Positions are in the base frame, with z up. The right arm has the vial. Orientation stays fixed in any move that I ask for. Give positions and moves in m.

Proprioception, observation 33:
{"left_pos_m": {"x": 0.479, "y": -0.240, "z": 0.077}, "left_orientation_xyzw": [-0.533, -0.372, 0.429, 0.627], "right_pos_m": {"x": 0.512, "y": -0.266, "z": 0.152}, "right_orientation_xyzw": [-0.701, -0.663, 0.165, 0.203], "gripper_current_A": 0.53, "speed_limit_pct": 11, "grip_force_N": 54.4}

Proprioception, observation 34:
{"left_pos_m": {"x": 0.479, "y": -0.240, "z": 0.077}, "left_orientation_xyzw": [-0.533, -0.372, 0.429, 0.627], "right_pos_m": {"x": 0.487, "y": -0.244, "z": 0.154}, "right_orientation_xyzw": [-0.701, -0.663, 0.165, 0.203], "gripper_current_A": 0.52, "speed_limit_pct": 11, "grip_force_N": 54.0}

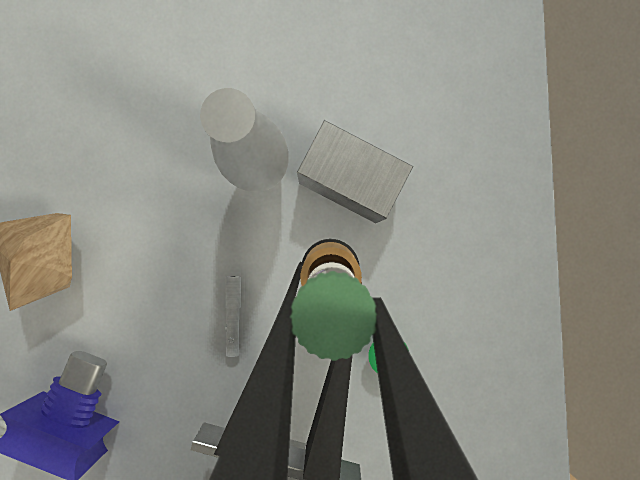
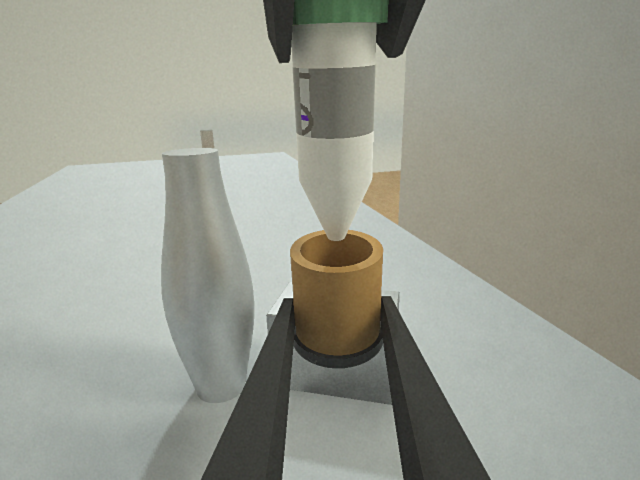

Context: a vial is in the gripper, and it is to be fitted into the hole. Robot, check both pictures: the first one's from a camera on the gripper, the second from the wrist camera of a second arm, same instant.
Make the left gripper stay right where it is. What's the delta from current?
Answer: {"x": 0.000, "y": 0.000, "z": 0.000}
